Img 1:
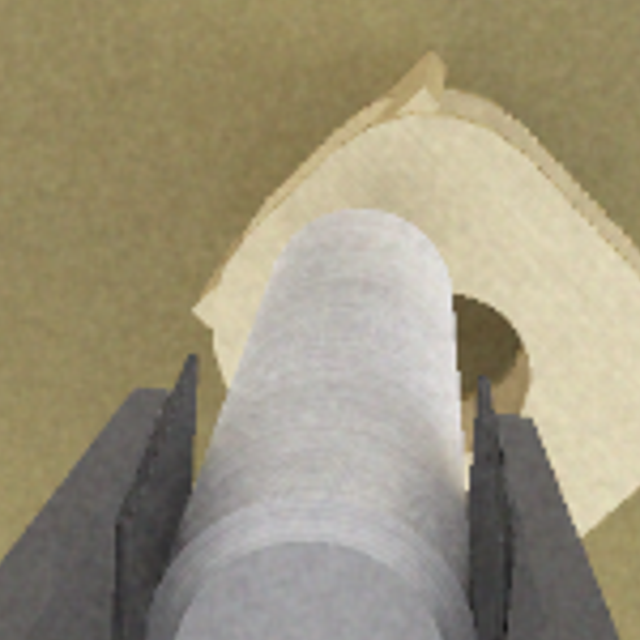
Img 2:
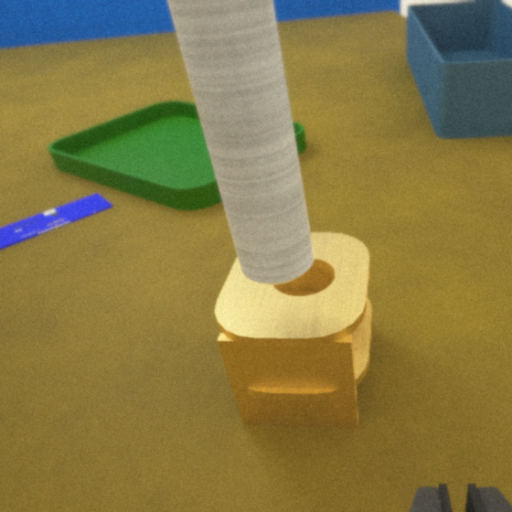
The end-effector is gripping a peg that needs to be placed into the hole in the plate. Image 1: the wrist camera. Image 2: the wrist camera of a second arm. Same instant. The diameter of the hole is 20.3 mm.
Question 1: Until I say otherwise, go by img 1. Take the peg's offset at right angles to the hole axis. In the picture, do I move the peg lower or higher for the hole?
Move it lower in the picture.
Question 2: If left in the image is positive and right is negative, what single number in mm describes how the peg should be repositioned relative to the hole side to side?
-9.1 mm
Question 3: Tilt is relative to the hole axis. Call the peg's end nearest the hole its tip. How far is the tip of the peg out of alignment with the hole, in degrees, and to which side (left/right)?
2 degrees, left
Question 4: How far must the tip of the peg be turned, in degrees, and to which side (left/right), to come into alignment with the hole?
2 degrees, right
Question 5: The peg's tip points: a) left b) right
a
